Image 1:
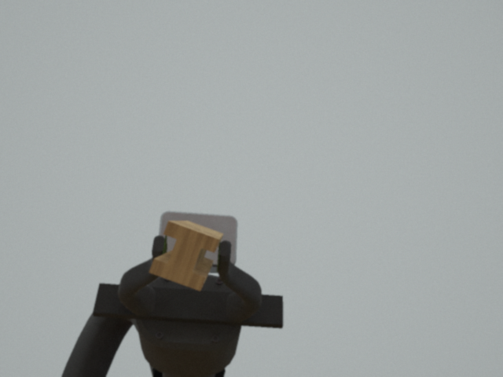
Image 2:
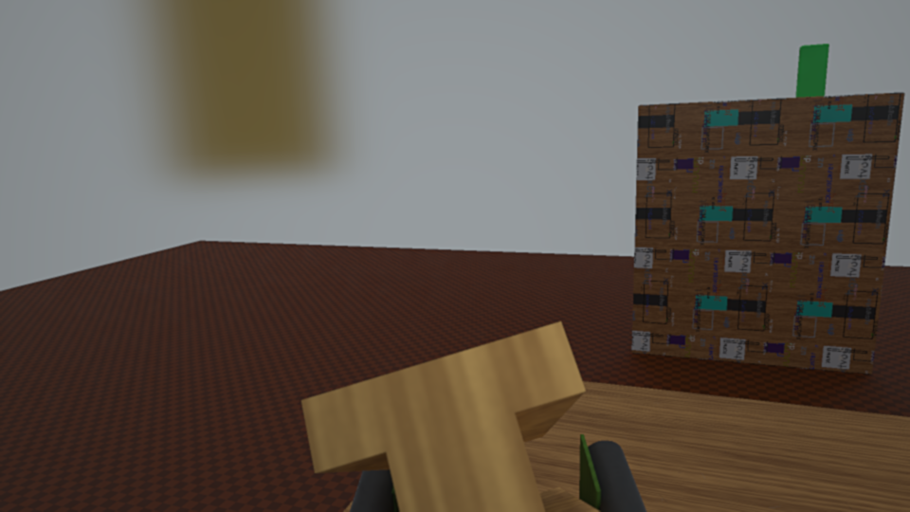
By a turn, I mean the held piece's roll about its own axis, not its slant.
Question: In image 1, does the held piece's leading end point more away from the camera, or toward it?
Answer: toward
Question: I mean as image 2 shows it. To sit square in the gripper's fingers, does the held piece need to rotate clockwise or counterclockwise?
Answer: clockwise
